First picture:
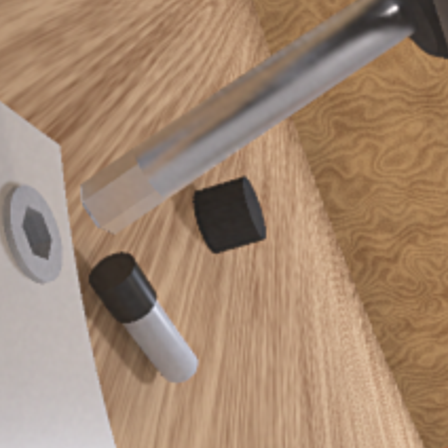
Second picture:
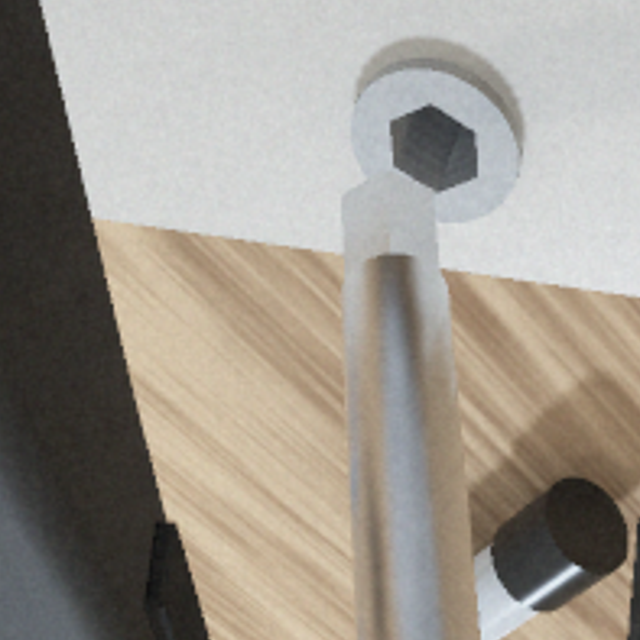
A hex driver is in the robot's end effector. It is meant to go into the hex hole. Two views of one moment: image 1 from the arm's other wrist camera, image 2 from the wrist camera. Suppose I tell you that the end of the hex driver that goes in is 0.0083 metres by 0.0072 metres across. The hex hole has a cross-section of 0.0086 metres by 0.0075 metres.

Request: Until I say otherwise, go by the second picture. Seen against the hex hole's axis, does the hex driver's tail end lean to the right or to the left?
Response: Right

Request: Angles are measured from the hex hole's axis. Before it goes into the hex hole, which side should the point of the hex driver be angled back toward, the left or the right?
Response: It should be angled back toward the right.

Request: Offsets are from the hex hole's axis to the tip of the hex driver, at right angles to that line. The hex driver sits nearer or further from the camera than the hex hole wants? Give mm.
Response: Nearer, 3.0 mm.

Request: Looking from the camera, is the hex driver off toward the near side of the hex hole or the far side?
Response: Near side
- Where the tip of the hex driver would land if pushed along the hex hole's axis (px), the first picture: (25,231)
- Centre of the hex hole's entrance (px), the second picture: (434,149)
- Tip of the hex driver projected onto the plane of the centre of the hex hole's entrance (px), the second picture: (425,112)
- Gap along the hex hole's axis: 11.9 mm

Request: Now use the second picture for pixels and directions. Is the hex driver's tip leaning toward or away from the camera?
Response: It's leaning away from the camera.
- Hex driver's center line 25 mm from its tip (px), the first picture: (239,113)
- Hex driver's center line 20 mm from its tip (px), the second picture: (401,393)
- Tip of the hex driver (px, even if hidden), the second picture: (388,210)
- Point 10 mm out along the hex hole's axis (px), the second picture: (404,230)
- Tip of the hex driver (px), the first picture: (94,211)
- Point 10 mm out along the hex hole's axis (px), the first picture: (93,217)
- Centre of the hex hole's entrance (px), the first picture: (37,233)

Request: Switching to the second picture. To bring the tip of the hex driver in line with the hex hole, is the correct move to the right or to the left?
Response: Right

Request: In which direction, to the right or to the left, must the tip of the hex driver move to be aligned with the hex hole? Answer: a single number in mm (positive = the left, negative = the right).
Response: -1.7

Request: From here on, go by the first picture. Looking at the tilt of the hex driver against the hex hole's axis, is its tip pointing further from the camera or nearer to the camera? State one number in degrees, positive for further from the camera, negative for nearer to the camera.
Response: -6

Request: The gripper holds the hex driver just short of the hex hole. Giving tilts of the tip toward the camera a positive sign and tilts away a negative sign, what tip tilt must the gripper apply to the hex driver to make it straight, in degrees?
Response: -6°
